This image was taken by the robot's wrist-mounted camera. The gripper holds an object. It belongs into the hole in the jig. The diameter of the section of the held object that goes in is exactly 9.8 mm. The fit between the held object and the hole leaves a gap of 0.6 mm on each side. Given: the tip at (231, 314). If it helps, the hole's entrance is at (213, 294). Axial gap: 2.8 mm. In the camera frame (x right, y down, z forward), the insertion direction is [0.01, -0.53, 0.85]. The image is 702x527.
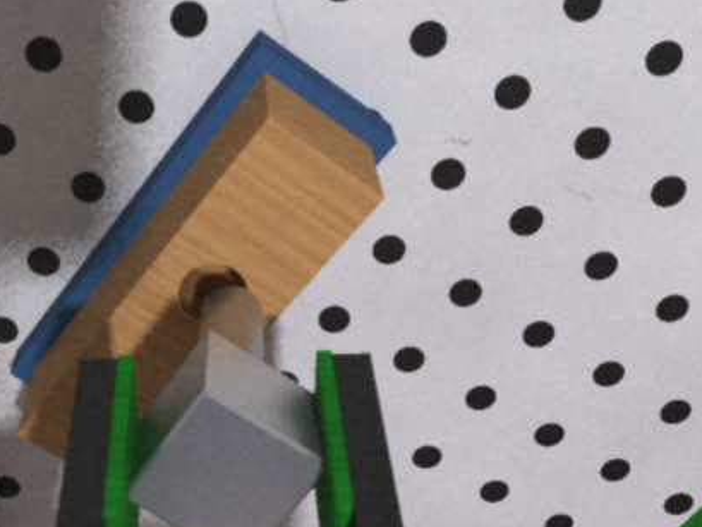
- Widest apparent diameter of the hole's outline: 70 px
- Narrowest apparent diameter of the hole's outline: 60 px
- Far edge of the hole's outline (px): (213, 323)
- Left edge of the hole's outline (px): (178, 294)
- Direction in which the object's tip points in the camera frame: [0.03, -0.43, 0.90]
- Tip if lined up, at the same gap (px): (213, 303)
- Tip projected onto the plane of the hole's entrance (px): (231, 305)
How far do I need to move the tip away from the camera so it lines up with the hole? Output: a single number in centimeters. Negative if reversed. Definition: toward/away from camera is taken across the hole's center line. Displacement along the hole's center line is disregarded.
-0.2
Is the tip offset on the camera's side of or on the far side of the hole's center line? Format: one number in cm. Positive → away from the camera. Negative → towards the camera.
0.2
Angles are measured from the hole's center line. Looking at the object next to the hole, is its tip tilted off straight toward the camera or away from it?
Its tip is tilted off away from the camera.
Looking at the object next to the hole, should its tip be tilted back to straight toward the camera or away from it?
Its tip should be tilted back toward the camera.
